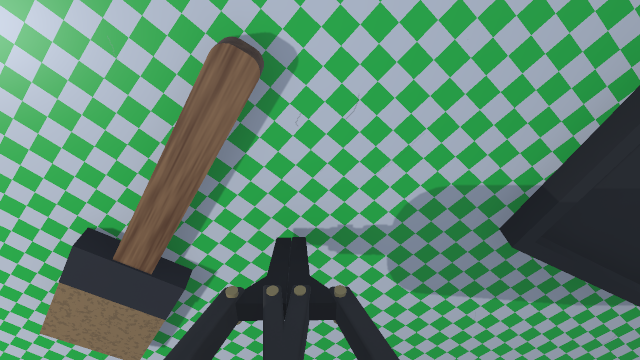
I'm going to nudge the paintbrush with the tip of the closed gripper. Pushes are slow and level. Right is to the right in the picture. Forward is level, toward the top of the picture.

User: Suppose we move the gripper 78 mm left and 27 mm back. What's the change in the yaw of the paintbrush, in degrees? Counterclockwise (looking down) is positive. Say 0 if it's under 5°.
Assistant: -13
